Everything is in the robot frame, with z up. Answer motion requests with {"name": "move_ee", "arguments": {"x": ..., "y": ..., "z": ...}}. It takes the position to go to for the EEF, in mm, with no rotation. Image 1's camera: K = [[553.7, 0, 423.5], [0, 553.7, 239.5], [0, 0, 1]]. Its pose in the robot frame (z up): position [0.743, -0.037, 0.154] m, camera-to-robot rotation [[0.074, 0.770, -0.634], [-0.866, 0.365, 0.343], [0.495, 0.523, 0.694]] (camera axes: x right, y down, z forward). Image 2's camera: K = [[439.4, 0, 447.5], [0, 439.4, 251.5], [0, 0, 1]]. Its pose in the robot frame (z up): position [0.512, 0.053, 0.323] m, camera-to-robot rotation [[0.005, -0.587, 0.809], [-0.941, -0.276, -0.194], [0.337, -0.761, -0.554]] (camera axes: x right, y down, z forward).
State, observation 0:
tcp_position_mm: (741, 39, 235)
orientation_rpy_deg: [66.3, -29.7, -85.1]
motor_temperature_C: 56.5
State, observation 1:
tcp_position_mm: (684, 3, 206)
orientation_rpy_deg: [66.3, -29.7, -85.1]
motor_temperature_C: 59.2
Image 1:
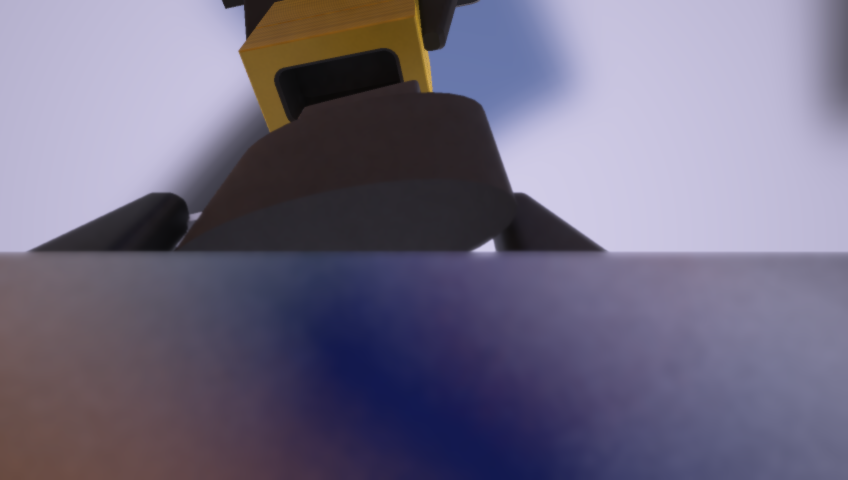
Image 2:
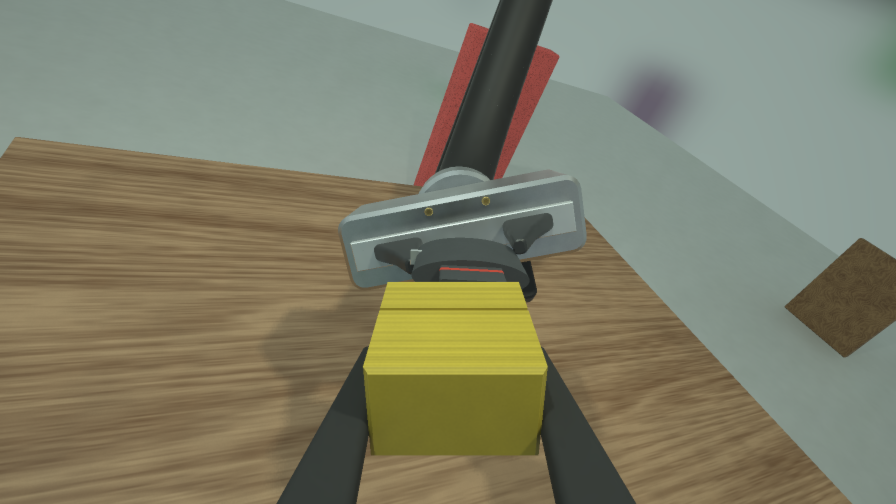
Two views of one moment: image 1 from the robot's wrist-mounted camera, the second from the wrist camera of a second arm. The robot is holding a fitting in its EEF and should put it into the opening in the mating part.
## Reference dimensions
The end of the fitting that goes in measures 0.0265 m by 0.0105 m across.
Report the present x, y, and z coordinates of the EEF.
(684, 3, 206)
